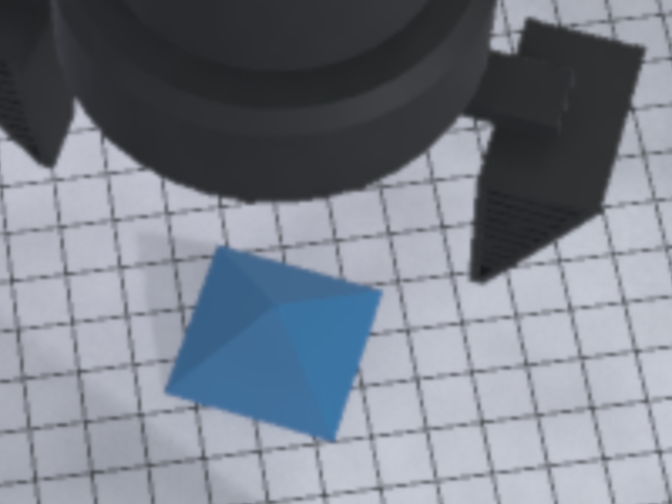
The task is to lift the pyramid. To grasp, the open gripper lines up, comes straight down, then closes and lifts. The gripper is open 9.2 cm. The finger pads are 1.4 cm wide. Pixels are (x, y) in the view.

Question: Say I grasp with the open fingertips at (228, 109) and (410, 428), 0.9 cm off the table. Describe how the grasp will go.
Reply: It slips out of the fingers as they lift.
